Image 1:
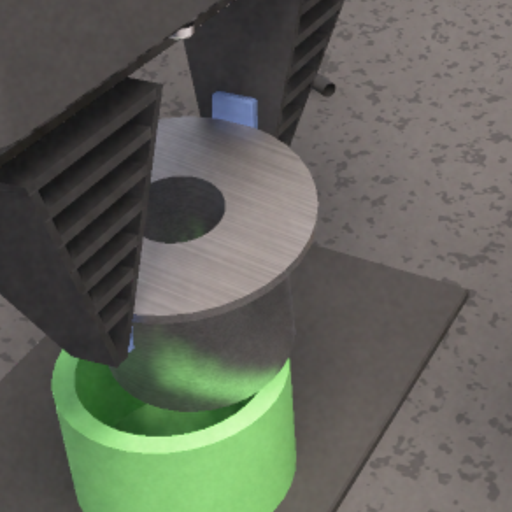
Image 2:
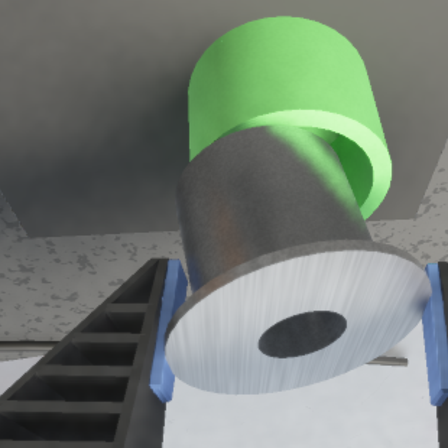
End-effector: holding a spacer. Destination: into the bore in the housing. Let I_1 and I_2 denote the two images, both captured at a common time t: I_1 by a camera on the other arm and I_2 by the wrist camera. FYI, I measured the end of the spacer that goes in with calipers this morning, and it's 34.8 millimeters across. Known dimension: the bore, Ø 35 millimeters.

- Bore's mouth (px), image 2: (292,190)
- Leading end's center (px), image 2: (260,194)
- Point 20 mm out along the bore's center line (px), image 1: (160,284)
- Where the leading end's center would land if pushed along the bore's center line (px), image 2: (259,184)
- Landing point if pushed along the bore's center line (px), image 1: (202,346)
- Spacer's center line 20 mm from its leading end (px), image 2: (284,272)
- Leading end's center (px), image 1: (201,336)
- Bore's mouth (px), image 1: (172,366)

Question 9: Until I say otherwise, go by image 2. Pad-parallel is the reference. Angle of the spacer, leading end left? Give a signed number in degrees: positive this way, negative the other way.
+16
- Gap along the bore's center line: 3 mm
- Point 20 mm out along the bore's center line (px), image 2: (304,268)
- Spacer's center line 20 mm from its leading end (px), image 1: (187,264)
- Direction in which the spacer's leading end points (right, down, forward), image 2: [-0.26, -0.83, 0.50]

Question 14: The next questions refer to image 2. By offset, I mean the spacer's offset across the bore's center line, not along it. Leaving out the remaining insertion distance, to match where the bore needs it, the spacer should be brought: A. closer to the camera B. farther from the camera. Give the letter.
B

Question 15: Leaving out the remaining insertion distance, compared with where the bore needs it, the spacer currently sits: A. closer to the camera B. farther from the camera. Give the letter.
A

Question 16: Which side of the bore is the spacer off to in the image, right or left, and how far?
Left, 7 mm

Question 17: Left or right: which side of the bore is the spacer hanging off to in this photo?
left

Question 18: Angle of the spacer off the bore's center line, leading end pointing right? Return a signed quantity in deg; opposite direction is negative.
-8

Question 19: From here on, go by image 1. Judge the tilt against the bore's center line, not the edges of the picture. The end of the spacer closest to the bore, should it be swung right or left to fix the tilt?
It should be swung left.

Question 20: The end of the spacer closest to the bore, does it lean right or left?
It leans right.
